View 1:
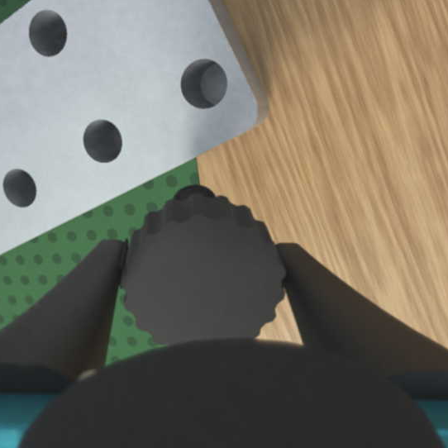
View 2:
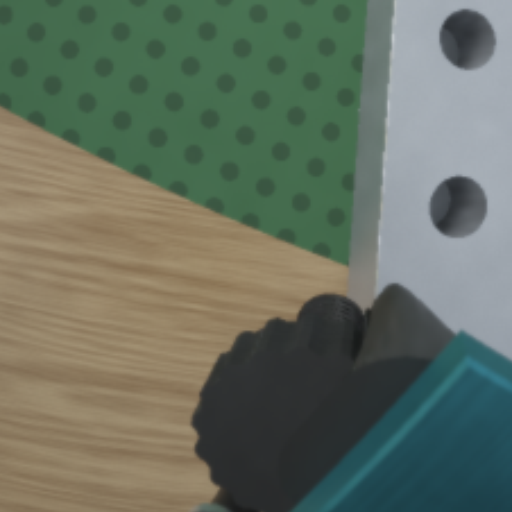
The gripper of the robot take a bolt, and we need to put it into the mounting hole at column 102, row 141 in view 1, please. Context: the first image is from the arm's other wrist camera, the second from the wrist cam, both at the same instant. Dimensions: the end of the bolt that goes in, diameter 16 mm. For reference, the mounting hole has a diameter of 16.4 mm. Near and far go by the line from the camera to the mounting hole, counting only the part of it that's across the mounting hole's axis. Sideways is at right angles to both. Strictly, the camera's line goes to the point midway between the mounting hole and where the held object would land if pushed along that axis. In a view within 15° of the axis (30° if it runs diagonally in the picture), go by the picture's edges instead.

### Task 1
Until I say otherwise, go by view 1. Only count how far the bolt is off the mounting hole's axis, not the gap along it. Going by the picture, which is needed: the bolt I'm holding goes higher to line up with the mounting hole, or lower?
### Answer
higher
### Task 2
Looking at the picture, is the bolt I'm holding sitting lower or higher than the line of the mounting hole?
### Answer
lower
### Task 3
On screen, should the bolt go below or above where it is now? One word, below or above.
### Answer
above
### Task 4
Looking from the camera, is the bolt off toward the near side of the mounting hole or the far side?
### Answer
Near side
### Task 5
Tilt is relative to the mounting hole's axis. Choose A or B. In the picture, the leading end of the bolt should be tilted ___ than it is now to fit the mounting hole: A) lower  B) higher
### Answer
A
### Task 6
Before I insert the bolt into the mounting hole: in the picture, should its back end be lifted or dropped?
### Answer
Lifted
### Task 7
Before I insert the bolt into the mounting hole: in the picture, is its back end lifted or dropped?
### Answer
Dropped
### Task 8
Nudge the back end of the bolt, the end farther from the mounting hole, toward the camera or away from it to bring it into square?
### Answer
Away from it
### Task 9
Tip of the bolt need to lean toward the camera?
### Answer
Yes
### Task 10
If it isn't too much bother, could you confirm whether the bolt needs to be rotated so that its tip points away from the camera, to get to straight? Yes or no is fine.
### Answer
No
